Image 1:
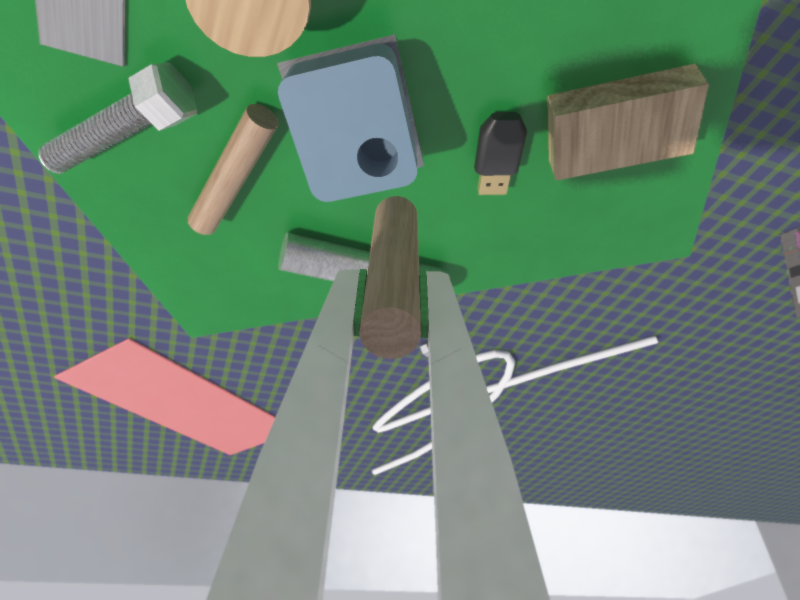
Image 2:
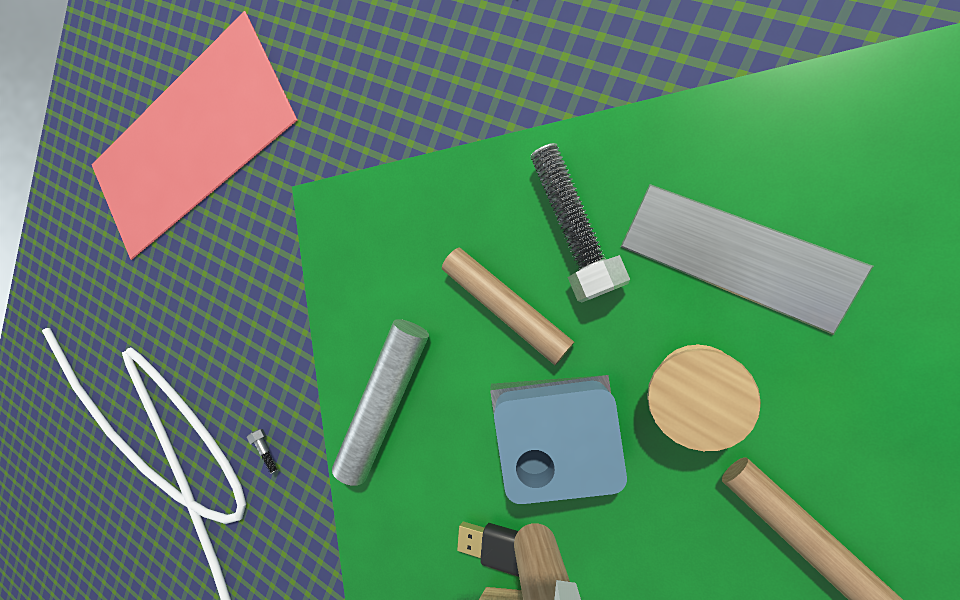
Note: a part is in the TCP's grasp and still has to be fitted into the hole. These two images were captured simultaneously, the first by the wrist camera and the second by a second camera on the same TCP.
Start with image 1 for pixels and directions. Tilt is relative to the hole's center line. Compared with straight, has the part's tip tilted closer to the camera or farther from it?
Farther from the camera.
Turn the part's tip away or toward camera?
toward
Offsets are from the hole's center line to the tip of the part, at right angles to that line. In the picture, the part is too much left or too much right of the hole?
Too much right
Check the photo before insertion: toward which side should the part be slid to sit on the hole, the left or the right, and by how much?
The left, 7.4 mm
